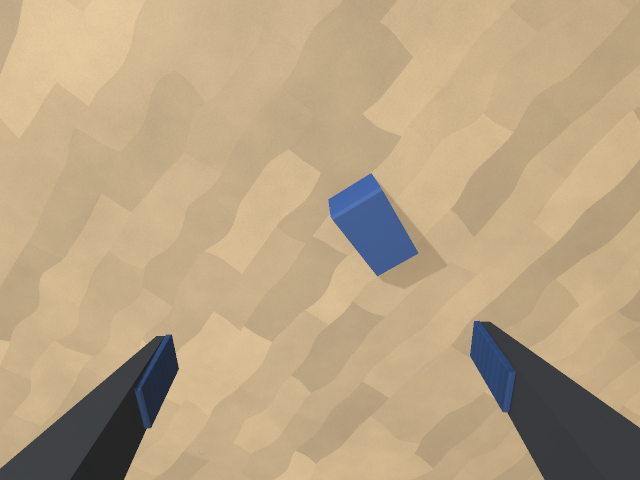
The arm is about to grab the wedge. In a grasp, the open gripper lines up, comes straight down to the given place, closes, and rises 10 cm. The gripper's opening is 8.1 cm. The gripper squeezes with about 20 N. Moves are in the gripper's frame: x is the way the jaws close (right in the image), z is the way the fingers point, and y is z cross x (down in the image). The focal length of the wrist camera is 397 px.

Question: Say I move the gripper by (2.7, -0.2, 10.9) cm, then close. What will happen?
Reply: It's held firmly, and lifts cleanly.

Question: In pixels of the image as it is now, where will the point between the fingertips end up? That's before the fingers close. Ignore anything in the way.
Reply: (369, 213)

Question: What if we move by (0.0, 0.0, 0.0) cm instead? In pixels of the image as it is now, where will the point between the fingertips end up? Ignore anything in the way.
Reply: (325, 344)

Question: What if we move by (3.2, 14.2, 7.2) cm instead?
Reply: (385, 473)
